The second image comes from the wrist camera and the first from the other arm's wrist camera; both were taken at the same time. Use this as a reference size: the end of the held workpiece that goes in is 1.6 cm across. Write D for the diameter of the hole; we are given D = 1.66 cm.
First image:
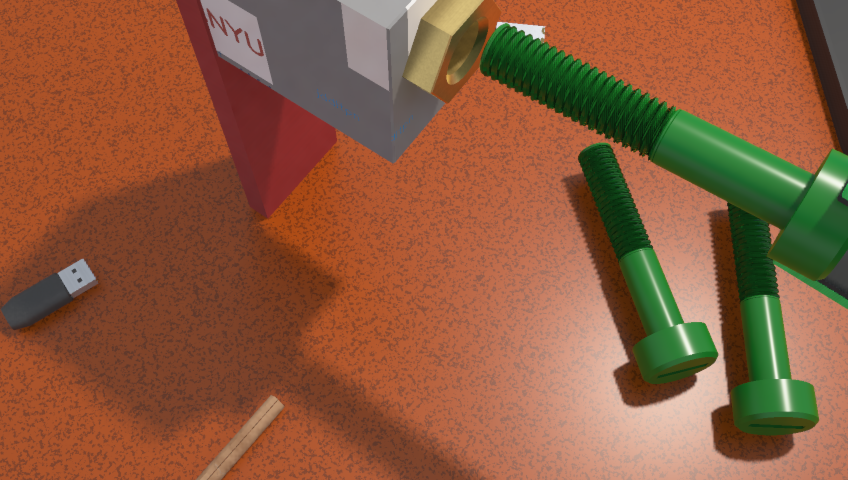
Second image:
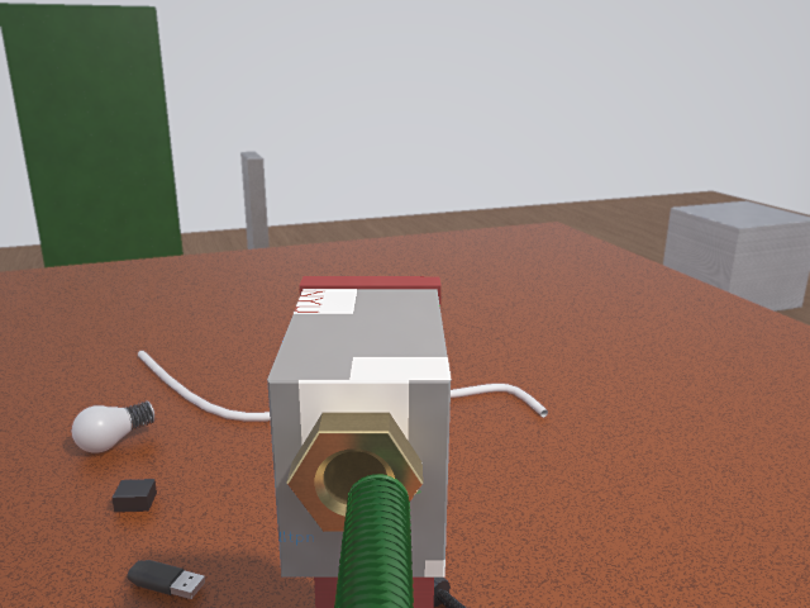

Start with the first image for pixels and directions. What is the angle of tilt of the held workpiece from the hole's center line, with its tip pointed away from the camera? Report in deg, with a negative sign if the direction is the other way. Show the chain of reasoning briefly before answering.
If it were straight, the held workpiece would be seen about 73° from end-on
It's seen about 71° from end-on
Its tail end leans 73 - 71 = 2° towards the camera, so its tip points away from the camera
Answer: 2
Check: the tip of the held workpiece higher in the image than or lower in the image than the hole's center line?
higher
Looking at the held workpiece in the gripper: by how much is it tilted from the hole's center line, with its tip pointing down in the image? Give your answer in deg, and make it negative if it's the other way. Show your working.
Tip at (493, 48)
50 mm back along its center line: (654, 130)
If it were straight, that would be at (652, 136)
The difference has a component of 6.7 px up in the image
At about 3.91 px/mm, that's 6.7 / 3.91 = 1.7 mm
Its tail end leans asin(1.7 / 50) = 2° that way, so its tip points down in the image
Answer: 2
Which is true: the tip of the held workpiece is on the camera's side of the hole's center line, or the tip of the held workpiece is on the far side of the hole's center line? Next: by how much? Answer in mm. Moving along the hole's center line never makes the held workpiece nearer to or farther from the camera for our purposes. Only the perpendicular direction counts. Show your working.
The first image: tip at (493, 48), hole at (467, 51)
The second image: tip at (378, 500), hole at (354, 483)
Let g be the gap along the axis, d the offset away from the first image's camera, and s the offset downward in the first image
s ≈ -4.1 mm
In the first image it looks 5.9 mm out along the axis: 0.95 g + 0.32 d = 5.9
In the second image it looks 6.3 mm across the axis (right is positive): 0.66 d - 0.75 s = 6.3
Solving: g = 4.6 mm, d = 4.9 mm
Answer: far side, 4.9 mm
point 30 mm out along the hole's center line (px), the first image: (561, 103)
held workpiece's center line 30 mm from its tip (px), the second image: (375, 581)
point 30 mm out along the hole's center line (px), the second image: (346, 566)
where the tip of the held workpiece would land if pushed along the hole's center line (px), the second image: (378, 489)
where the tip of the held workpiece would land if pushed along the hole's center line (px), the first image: (479, 40)
